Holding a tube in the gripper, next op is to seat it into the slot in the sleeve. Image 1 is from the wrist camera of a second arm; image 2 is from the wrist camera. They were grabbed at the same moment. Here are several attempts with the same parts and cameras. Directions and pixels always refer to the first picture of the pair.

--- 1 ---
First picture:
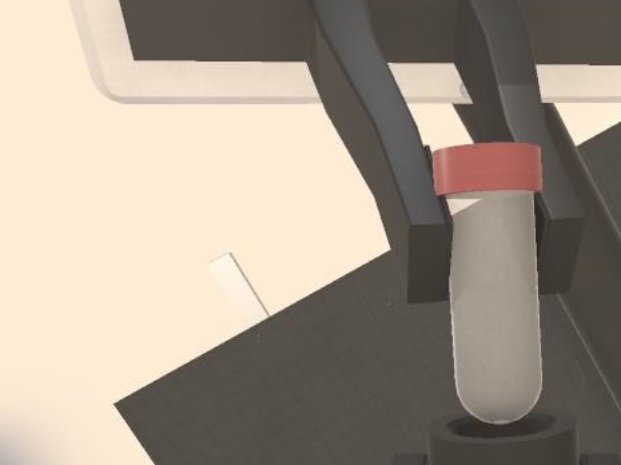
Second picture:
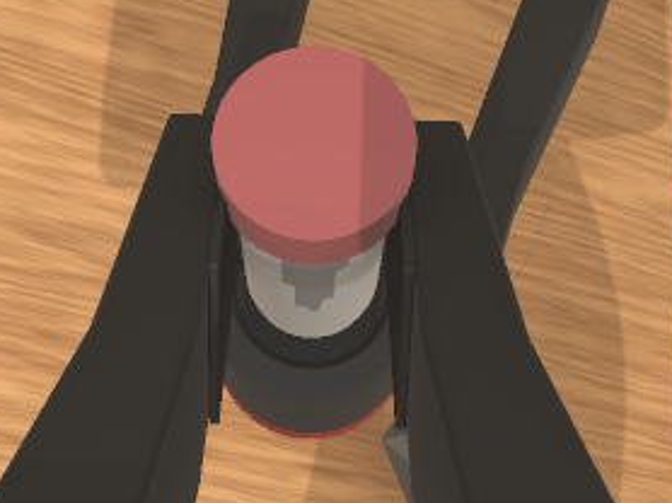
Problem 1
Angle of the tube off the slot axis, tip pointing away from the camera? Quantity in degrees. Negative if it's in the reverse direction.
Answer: 0
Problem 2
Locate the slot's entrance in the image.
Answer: (501, 423)
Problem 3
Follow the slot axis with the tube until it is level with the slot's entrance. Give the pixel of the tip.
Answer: (501, 423)

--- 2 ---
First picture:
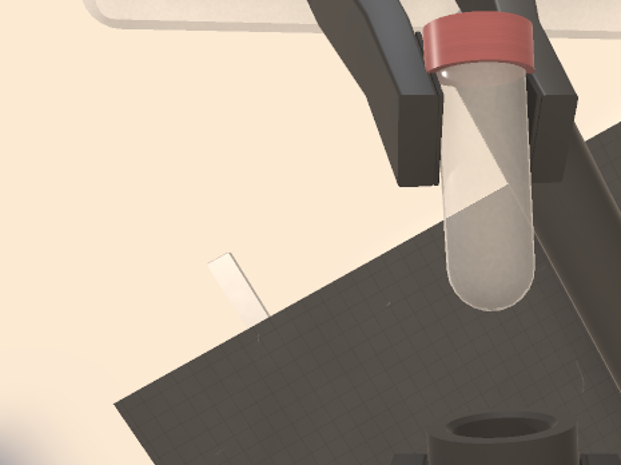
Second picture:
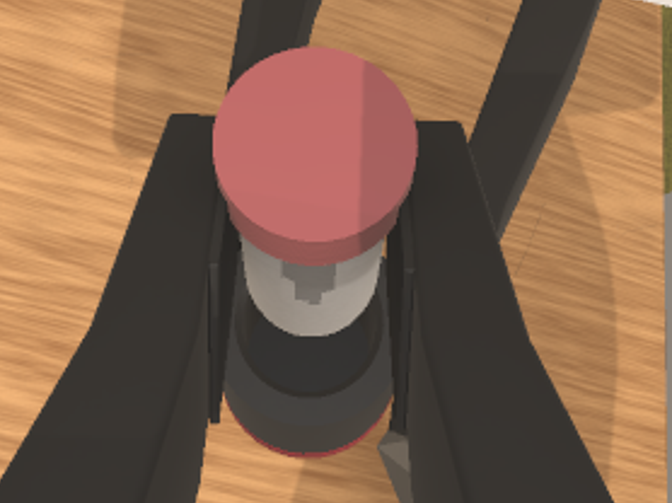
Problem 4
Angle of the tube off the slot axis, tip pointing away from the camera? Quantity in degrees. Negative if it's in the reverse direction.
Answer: 0
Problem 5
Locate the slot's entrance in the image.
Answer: (501, 423)
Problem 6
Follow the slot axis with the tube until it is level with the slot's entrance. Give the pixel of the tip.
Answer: (499, 422)
